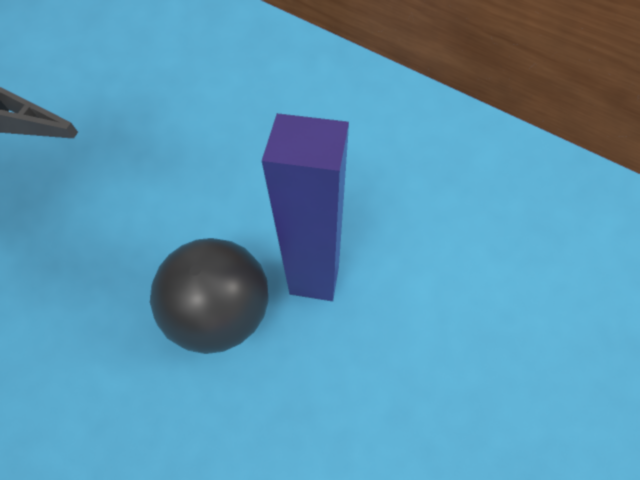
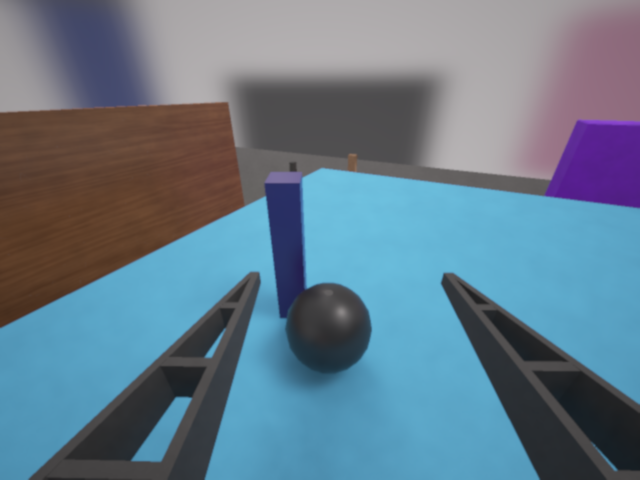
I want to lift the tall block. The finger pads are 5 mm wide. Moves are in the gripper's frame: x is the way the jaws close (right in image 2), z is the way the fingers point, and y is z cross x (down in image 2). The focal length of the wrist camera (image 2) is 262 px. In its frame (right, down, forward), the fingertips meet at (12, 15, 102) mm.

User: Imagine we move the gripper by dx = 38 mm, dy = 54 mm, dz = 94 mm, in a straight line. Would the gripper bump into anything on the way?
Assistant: Yes.

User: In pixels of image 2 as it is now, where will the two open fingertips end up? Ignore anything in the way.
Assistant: (340, 259) and (429, 259)

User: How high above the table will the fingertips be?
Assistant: 55 mm
